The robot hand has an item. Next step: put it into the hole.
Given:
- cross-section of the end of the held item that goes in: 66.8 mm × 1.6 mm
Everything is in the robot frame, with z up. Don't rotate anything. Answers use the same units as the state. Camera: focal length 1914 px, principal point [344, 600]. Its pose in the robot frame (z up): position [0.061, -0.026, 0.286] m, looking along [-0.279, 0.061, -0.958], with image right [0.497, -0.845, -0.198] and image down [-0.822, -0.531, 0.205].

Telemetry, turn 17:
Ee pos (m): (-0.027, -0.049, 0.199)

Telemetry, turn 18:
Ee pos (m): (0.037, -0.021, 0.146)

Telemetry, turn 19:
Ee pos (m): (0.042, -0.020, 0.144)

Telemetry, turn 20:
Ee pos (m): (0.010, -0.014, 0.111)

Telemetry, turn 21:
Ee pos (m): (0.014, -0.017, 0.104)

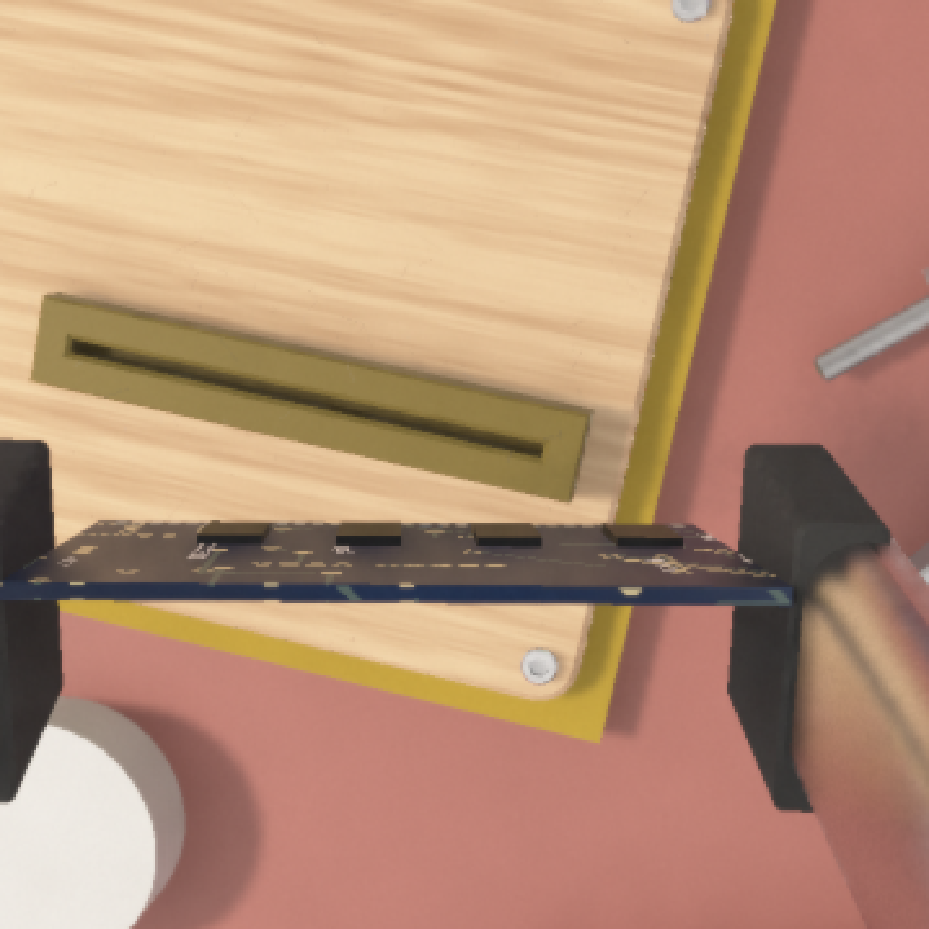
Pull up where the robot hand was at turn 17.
(-0.027, -0.049, 0.199)
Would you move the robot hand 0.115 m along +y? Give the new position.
(0.014, 0.098, 0.104)
